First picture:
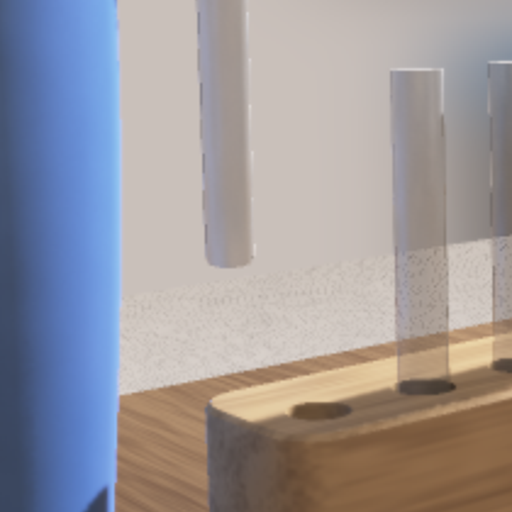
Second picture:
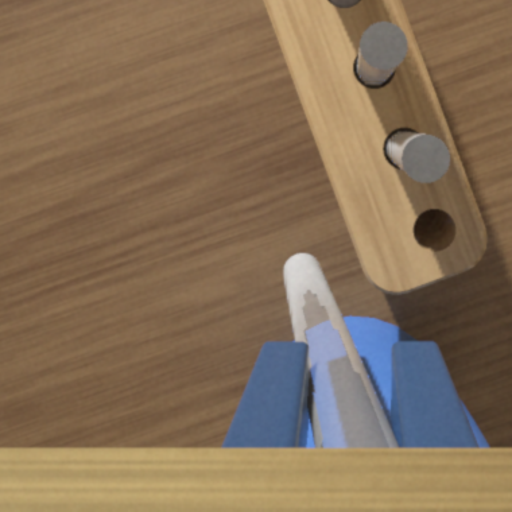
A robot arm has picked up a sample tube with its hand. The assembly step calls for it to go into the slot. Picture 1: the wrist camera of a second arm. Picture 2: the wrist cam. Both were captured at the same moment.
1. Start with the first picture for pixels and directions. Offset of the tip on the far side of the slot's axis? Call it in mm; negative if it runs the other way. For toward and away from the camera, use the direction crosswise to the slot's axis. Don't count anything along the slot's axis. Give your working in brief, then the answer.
Tip at [230, 261], slot at [318, 410]
Gap along the axis ≈ 18.7 mm
Pushed straight in, it lands at [234, 368]
Its miss has a component of 45.2 px to the far side
Scale that way ≈ 1.59 px/mm
Offset = 45.2 / 1.59 = 28.4 mm
Answer: 28.4
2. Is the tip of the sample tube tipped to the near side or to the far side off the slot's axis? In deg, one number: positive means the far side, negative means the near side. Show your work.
If it were straight, the sample tube would be seen about 80° from end-on
It's seen about 72° from end-on
Its back end leans 80 - 72 = 8° to the near side, so its tip points to the far side
Answer: 8
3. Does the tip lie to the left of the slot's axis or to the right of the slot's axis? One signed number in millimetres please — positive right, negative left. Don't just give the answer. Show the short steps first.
Tip at [230, 261], slot at [318, 410]
Gap along the axis ≈ 18.7 mm
Pushed straight in, it lands at [234, 368]
Its miss has a component of 83.1 px left
Scale that way ≈ 6.15 px/mm
Offset = 83.1 / 6.15 = 13.5 mm
Answer: -13.5
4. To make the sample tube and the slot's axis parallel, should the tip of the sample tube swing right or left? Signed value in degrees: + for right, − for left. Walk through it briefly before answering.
Tip at [230, 261]
30 mm back along its center line: [224, 88]
If it were straight, that would be at [223, 85]
The difference has a component of 1.7 px right
At about 6.0 px/mm, that's 1.7 / 6.0 = 0.3 mm
Its back end leans asin(0.3 / 30) = 1° that way, so its tip points left
Answer: 1
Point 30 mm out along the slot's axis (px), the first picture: [313, 217]
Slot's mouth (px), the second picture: [434, 230]
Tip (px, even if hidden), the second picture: [302, 271]
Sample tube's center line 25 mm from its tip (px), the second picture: [311, 301]
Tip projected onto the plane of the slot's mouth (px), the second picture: [307, 256]
